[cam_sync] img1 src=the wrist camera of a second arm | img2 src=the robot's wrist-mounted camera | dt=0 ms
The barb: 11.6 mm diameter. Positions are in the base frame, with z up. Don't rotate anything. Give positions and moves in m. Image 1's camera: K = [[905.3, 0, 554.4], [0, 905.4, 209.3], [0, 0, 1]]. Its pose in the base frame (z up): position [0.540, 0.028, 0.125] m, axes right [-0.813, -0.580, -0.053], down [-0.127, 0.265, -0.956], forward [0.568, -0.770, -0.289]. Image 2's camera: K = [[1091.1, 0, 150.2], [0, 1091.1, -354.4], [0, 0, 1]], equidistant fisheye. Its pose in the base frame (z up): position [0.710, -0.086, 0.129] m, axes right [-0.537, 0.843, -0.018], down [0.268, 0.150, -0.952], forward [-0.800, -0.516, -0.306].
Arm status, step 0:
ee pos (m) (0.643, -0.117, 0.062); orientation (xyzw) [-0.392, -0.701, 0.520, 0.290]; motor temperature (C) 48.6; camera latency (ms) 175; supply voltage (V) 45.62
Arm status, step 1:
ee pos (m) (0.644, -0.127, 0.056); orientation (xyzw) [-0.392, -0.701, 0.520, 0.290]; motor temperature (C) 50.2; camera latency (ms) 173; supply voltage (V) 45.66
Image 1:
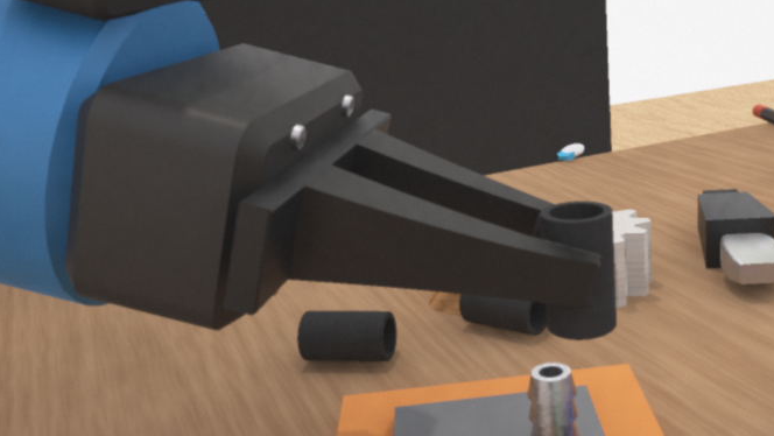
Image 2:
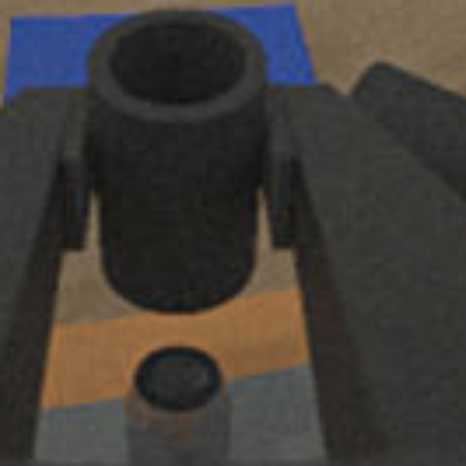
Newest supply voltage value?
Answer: 45.66 V

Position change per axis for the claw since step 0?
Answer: (0.001, -0.010, -0.006)

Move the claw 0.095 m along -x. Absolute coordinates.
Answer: (0.549, -0.127, 0.056)
